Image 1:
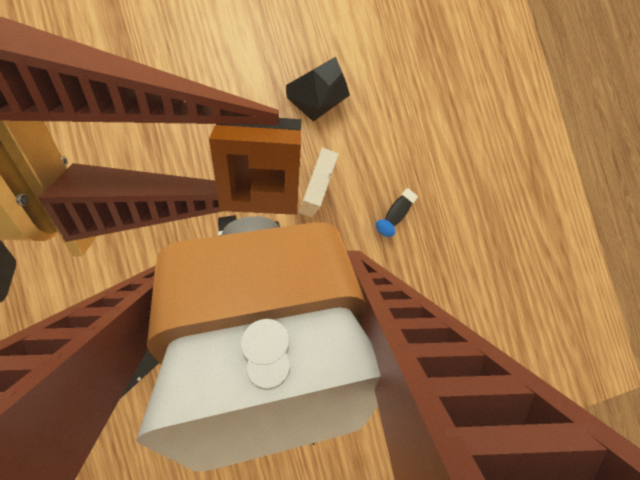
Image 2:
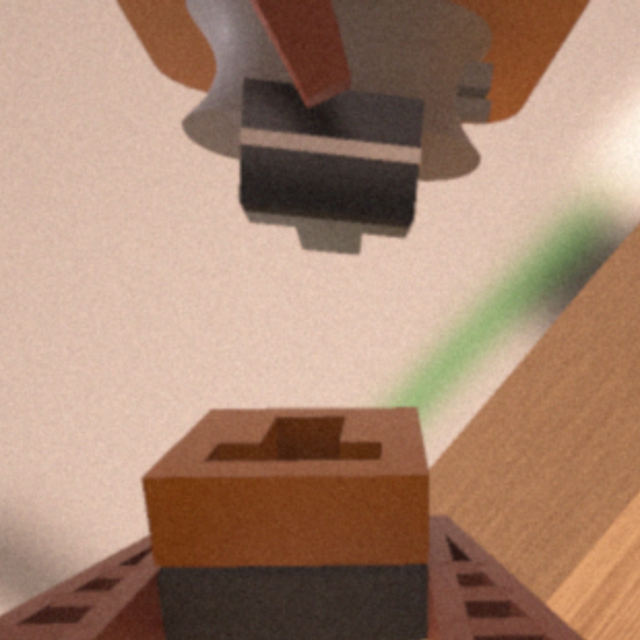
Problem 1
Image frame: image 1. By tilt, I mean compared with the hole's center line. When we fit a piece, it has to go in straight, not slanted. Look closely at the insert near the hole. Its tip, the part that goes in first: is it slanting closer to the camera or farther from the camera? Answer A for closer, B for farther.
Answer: A

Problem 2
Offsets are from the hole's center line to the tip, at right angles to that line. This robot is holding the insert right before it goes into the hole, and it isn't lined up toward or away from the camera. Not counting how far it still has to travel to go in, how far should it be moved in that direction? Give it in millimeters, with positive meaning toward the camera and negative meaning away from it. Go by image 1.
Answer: +4.5 mm

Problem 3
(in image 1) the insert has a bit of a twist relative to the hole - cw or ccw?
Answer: ccw

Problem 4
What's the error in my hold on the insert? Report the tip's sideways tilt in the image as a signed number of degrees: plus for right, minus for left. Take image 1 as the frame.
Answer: -13°

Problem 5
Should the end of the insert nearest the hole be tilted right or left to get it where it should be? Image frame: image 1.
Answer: right

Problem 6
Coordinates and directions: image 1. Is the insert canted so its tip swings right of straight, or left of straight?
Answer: Left

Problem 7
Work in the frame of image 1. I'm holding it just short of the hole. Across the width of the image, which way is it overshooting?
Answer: To the right.

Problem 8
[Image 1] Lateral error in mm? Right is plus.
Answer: 1.3 mm

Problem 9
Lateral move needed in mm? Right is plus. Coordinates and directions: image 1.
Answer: -1.3 mm
